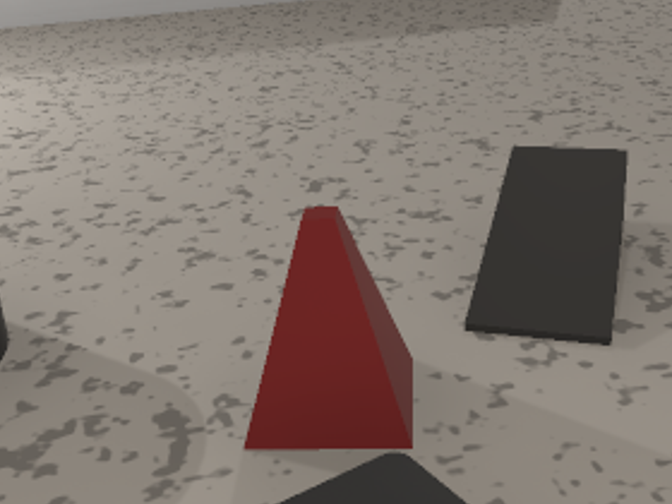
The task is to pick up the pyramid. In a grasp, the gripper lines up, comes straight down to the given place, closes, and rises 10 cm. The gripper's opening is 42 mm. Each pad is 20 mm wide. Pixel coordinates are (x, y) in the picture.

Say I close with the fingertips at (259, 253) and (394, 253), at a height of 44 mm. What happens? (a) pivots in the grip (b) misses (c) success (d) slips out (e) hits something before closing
c
